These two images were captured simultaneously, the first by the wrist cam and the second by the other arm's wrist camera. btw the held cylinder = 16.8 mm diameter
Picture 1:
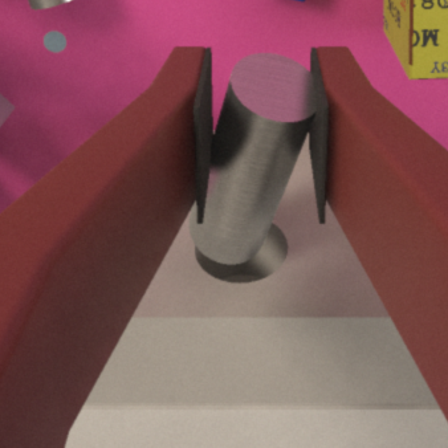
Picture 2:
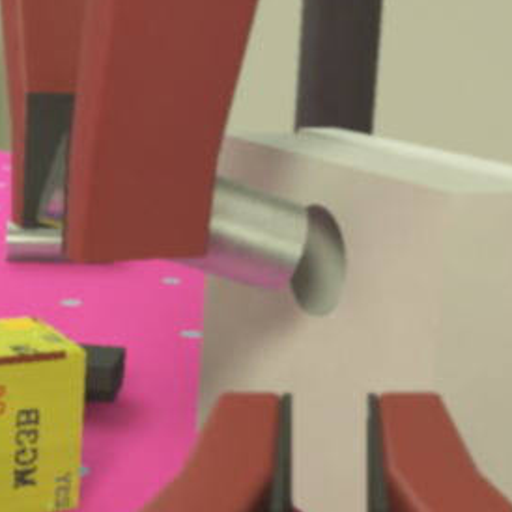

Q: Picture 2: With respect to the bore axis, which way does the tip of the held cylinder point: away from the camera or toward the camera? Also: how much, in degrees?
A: toward, 10 degrees
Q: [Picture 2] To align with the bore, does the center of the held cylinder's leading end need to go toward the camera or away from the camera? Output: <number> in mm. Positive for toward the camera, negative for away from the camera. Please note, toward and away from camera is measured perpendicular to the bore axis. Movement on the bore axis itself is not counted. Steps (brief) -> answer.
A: Picture 2: tip at (286, 248), bore at (315, 260)
Picture 1: tip at (227, 225), bore at (241, 246)
Let g be the gap along the axis, d the offset away from picture 2's camera, and s the offset downward in picture 2
s ≈ -2.5 mm
In picture 2 it looks 5.0 mm out along the axis: 0.85 g + 0.52 d = 5.0
In picture 1 it looks -2.9 mm across the axis (right is positive): 0.98 d - 0.19 s = -2.9
Solving: g = 8.0 mm, d = -3.4 mm
=> -3.4
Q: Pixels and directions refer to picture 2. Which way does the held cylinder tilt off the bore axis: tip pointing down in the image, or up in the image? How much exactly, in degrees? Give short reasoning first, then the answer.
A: Tip at (286, 248)
30 mm back along its center line: (125, 195)
If it were straight, that would be at (126, 254)
The difference has a component of 59.7 px up in the image
At about 6.03 px/mm, that's 59.7 / 6.03 = 9.9 mm
Its back end leans asin(9.9 / 30) = 19° that way, so its tip points down in the image
=> down, 19 degrees
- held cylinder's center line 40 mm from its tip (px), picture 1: (273, 93)
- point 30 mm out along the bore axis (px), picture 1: (240, 125)
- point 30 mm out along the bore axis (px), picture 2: (163, 268)
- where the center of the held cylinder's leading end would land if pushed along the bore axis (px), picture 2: (324, 246)
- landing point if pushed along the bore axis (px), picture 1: (228, 257)
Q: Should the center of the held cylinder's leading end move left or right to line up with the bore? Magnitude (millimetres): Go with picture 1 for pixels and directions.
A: right, 3.0 mm
